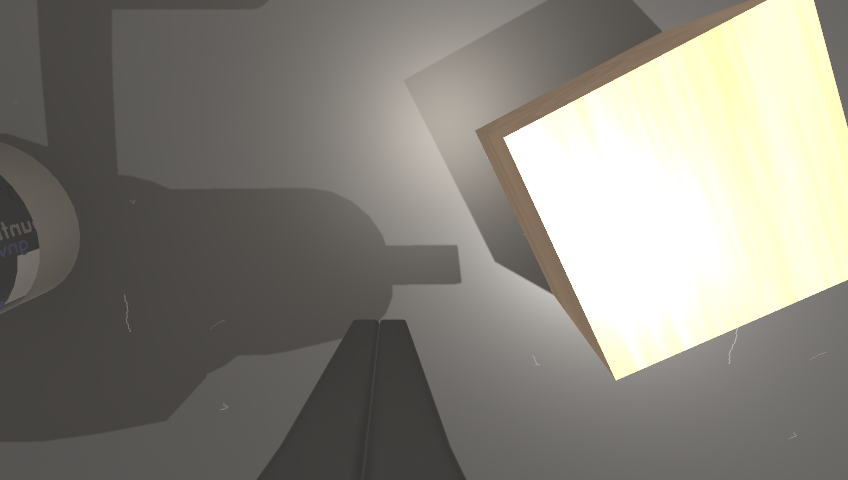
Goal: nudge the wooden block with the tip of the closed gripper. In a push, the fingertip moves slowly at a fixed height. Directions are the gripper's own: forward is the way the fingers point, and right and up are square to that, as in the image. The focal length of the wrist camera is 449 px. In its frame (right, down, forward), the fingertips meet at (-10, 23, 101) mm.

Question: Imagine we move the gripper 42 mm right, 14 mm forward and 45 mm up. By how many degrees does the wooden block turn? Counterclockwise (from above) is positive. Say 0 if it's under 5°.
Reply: -30

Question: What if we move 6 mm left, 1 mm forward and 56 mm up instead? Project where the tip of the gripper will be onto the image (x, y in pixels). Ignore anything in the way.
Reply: (321, 84)

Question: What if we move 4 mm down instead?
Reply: (382, 356)

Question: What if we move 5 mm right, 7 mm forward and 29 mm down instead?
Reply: (408, 398)

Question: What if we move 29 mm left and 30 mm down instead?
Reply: (275, 426)
